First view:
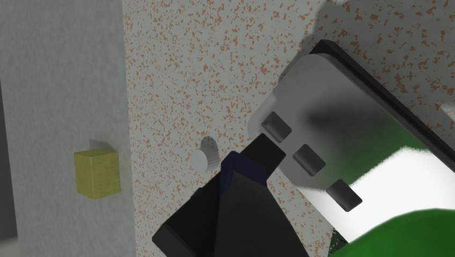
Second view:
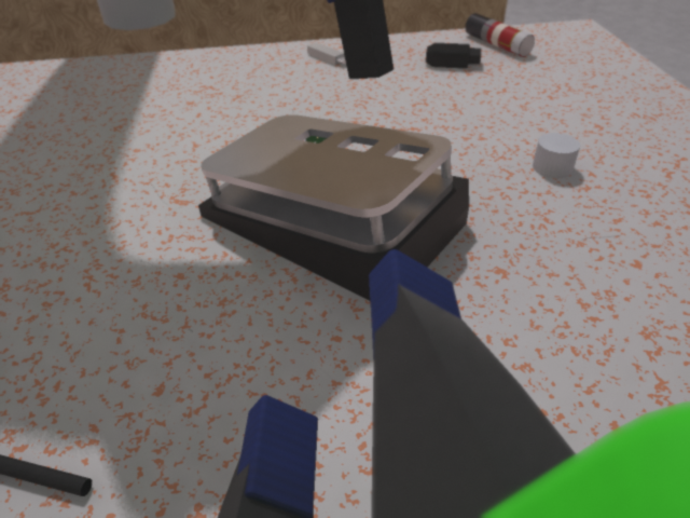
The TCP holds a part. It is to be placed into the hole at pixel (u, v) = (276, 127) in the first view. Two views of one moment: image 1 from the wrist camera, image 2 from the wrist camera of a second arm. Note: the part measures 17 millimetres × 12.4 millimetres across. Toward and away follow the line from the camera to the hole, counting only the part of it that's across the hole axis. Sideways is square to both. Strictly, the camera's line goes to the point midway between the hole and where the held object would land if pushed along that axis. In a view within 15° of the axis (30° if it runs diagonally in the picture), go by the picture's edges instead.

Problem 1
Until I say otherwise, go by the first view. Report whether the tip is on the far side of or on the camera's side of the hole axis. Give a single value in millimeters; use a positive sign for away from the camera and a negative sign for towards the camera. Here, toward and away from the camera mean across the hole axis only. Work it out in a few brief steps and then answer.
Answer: The first view: tip at (268, 150), hole at (276, 127)
The second view: tip at (371, 75), hole at (407, 151)
Let g be the gap along the axis, d the offset away from the first view's camera, and s the offset downward in the first view
s ≈ 8.9 mm
In the first view it looks 9.4 mm out along the axis: 0.45 g + 0.89 d - 0.04 s = 9.4
In the second view it looks 34.6 mm out along the axis: 0.9 g + 0.29 d + 0.33 s = 34.6
Solving: g = 37.8 mm, d = -8.2 mm
So: -8.2
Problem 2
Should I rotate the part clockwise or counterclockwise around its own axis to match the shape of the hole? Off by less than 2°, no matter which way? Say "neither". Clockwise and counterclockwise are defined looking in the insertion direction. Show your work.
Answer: Across its tip, its midline runs from (257, 139) to (279, 160)
Matched to the hole, that would run from (257, 139) to (279, 160)
So it's rolled about 0°
So: neither
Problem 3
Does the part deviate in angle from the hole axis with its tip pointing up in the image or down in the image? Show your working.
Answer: Tip at (268, 150)
50 mm back along its center line: (219, 202)
If it were straight, that would be at (213, 186)
The difference has a component of 17.5 px down in the image
At about 2.6 px/mm, that's 17.5 / 2.6 = 6.7 mm
Its tail end leans asin(6.7 / 50) = 8° that way, so its tip points up in the image
So: Up
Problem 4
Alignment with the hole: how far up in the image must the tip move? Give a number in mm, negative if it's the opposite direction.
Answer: 8.9
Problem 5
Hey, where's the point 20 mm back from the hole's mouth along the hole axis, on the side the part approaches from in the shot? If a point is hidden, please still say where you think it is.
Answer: (262, 134)
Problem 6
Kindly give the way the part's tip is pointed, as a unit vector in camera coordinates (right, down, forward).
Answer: [0.49, -0.36, 0.80]
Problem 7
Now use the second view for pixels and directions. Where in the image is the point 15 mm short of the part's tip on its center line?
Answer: (365, 39)
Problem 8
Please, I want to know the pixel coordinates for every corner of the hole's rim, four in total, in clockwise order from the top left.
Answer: (383, 155), (398, 143), (431, 148), (416, 161)
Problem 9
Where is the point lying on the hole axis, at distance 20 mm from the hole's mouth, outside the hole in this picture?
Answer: (403, 111)
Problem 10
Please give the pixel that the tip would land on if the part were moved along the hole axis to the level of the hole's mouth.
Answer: (381, 153)
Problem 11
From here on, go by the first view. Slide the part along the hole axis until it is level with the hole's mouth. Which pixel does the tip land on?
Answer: (294, 133)
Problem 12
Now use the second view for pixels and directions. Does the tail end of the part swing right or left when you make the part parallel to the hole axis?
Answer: Right
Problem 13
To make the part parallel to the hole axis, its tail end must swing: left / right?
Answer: Right
